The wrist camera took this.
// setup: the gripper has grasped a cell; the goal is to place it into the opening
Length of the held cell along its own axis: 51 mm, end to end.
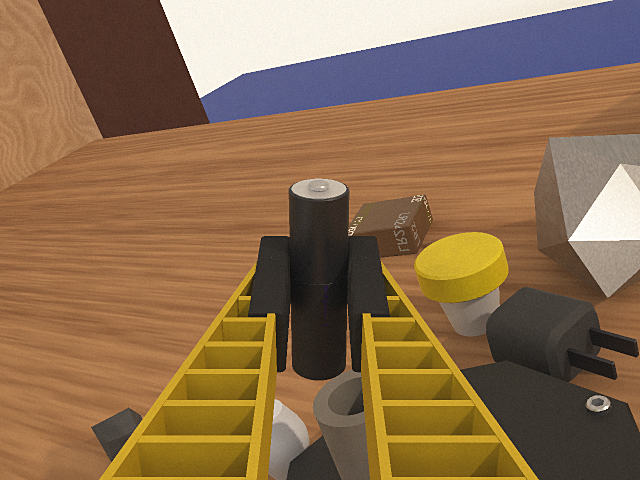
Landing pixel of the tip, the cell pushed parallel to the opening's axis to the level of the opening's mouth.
(333, 402)
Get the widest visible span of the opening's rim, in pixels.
58 px
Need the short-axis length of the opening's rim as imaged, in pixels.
35 px
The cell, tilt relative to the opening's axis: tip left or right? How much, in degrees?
Left, 18.0 degrees
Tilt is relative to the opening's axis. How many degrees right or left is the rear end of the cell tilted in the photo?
18.0° right.
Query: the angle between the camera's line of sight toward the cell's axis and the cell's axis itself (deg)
54.7 degrees
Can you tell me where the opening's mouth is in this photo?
(355, 395)
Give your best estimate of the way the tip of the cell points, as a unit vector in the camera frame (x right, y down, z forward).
[0.00, 0.91, 0.42]
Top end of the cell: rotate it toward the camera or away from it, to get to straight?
Away
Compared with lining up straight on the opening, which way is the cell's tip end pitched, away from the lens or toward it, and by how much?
Away from the lens, 4.6°
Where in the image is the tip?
(318, 365)
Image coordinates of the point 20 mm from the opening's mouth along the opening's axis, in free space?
(332, 335)
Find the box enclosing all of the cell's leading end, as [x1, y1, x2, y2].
[291, 349, 345, 381]
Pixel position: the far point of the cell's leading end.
(314, 350)
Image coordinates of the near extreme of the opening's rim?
(362, 412)
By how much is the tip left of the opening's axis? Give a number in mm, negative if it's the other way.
6.1
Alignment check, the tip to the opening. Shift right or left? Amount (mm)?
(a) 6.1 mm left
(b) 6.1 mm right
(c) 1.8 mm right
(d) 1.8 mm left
b
